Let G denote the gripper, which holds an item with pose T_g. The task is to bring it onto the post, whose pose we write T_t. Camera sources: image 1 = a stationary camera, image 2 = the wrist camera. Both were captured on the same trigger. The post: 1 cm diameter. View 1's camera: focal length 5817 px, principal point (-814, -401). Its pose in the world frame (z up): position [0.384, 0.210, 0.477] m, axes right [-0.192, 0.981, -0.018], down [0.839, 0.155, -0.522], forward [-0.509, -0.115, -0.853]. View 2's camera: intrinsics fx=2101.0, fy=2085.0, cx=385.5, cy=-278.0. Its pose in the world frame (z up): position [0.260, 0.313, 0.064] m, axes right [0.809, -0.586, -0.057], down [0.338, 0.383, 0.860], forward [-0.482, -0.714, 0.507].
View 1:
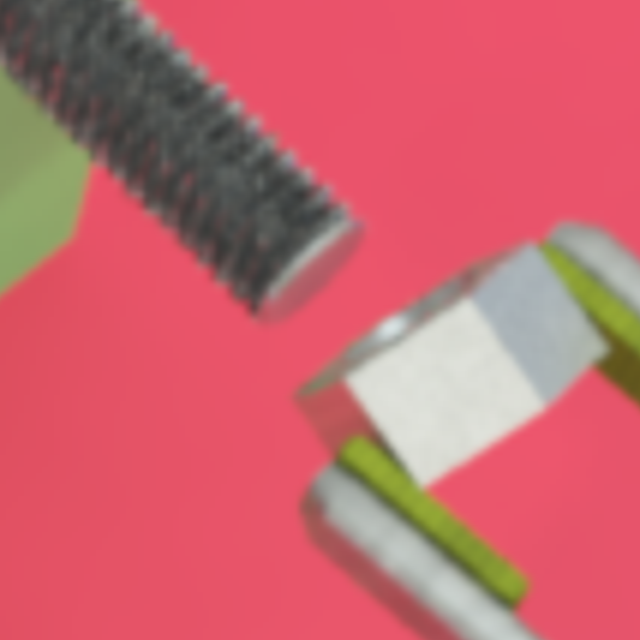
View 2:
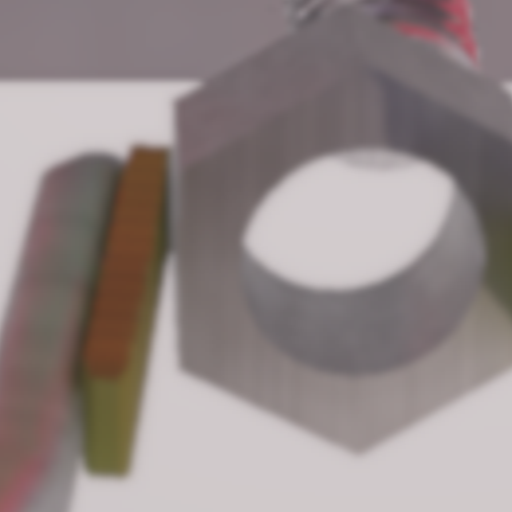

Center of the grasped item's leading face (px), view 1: (408, 316)
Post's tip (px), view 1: (315, 276)
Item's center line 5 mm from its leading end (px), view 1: (454, 382)
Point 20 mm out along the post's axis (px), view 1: (543, 499)
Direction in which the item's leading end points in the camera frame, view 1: [-0.56, -0.82, 0.12]
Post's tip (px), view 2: (387, 103)
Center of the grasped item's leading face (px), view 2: (341, 184)
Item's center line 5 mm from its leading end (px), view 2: (353, 230)
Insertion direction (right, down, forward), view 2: [-0.06, -0.51, 0.86]
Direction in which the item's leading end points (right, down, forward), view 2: [-0.13, -0.20, 0.97]
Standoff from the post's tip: 5.8 mm
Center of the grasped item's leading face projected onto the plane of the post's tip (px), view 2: (336, 103)
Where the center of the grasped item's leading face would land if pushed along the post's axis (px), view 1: (343, 253)
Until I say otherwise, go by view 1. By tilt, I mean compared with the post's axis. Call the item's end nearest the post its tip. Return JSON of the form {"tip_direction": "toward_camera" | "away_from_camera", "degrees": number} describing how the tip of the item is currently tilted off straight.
{"tip_direction": "toward_camera", "degrees": 17}
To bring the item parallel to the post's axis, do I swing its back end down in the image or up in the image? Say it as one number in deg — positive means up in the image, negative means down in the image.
11
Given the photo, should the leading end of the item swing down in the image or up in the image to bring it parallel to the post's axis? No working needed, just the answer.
Down
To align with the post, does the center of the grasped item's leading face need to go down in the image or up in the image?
Down
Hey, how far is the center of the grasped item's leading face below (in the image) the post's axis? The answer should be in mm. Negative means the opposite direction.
-2.3
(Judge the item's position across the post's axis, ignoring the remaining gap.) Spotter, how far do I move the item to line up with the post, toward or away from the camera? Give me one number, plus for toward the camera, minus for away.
+1.0 mm
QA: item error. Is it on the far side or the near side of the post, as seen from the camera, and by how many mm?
Far side, 1.0 mm
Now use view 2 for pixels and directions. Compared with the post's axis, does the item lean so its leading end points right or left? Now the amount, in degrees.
Left, 5°
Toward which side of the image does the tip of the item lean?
Left
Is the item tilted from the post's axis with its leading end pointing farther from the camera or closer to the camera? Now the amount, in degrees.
Farther, 19°
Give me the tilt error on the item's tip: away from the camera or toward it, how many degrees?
Away from the camera, 19°
